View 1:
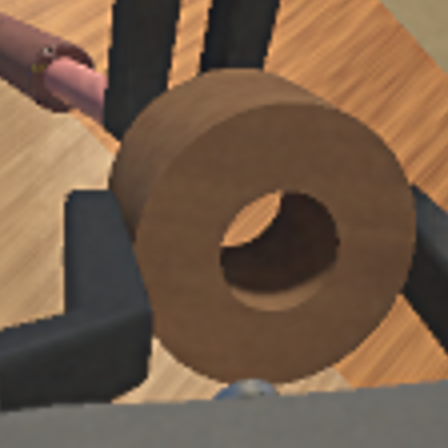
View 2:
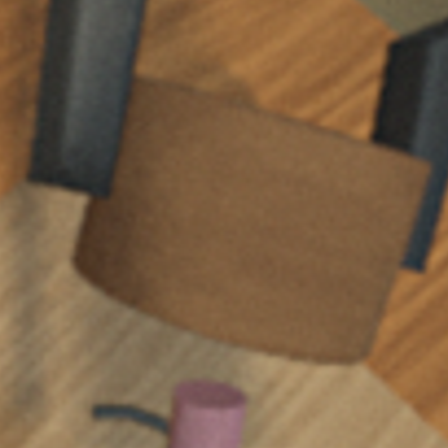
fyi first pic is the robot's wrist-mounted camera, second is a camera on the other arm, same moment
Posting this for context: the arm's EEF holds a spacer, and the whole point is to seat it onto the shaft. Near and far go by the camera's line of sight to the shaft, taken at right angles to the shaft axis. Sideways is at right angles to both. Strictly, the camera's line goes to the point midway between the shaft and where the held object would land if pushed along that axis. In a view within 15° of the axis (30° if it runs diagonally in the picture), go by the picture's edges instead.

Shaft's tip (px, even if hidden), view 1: (208, 159)
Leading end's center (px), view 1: (231, 195)
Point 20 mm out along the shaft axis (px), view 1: (284, 202)
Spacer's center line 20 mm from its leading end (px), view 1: (280, 252)
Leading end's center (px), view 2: (221, 304)
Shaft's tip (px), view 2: (210, 394)
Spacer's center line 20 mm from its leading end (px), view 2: (276, 115)
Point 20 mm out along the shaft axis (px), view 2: (232, 204)
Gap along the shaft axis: 8.9 mm
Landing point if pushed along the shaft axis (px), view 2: (211, 385)
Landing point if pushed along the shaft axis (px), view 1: (200, 176)
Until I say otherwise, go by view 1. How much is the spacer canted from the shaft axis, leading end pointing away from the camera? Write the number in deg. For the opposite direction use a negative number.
+10
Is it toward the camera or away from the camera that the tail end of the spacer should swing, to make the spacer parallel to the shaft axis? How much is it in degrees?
Away, 10 degrees
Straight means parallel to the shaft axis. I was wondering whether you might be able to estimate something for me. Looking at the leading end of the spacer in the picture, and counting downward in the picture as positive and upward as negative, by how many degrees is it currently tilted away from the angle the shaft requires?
-6°
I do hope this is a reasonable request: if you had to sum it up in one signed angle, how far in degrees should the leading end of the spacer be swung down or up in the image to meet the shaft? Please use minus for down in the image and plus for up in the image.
-6°
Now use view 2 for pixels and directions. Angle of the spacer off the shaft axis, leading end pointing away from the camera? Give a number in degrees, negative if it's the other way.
-6
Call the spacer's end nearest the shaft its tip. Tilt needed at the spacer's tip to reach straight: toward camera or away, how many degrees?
Away, 6°
